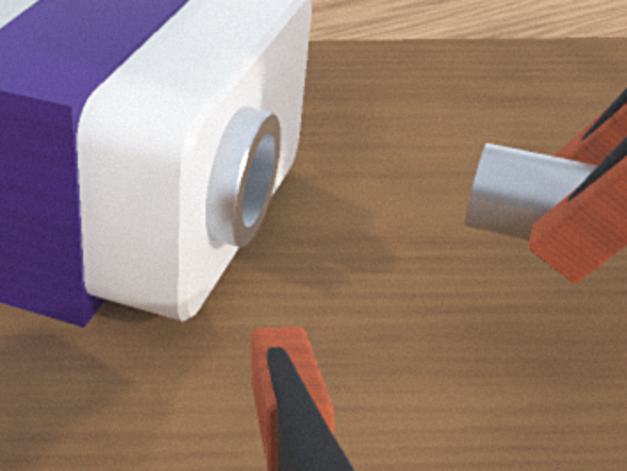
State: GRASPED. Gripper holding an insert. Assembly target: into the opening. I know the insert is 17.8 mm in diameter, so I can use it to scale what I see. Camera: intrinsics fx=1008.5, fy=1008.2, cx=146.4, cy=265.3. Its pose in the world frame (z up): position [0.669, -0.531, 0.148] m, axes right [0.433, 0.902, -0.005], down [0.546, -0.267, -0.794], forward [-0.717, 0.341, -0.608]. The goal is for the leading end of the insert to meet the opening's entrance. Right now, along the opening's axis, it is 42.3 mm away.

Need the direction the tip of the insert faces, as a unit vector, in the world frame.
[-0.77, -0.64, 0.00]
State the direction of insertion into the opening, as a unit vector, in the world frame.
[-0.77, -0.64, 0.00]
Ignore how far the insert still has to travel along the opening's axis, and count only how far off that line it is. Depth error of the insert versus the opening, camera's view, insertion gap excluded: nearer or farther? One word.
farther
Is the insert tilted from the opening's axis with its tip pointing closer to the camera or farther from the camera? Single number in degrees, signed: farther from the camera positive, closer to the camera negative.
0
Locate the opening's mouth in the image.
(258, 180)
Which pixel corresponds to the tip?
(475, 184)
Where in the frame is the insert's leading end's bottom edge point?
(464, 225)
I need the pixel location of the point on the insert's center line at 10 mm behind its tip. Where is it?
(524, 195)
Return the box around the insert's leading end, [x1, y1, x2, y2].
[464, 143, 486, 225]
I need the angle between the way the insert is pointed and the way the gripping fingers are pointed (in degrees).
61
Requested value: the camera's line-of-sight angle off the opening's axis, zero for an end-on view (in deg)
76
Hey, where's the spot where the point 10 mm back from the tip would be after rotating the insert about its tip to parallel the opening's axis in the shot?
(524, 195)
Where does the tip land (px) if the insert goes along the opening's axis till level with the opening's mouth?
(283, 142)
